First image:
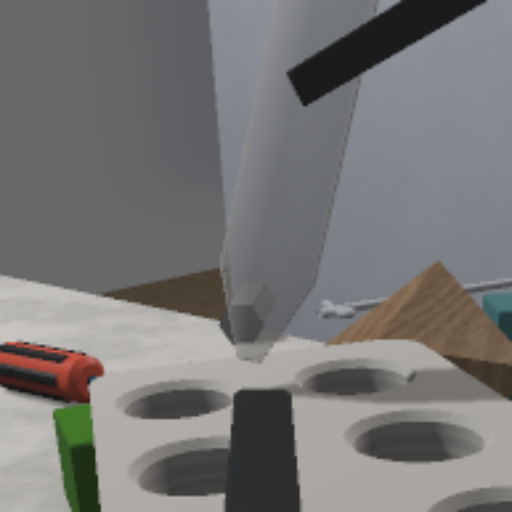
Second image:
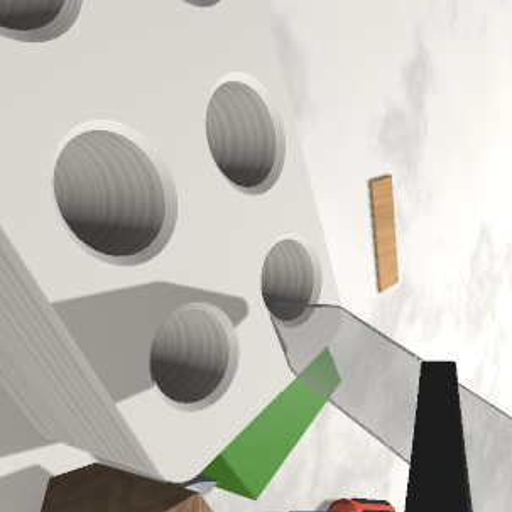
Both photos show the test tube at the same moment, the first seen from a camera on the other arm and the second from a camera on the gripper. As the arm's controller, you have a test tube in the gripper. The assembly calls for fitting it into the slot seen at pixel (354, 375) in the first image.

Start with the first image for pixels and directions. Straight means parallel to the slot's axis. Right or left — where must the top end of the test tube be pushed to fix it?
It must be pushed to the left.

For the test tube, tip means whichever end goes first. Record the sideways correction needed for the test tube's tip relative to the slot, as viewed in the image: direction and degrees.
Right, 15.8°

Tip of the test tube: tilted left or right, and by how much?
Left by 15.8°

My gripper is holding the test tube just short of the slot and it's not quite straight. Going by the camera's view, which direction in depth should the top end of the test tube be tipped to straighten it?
Toward the camera

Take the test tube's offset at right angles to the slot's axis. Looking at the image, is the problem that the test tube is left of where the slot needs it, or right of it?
It's left of it.

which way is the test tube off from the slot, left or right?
left

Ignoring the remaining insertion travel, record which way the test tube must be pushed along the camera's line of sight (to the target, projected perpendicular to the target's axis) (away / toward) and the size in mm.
Away, 6 mm

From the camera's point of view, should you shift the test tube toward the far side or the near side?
The far side

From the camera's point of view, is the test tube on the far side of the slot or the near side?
The near side
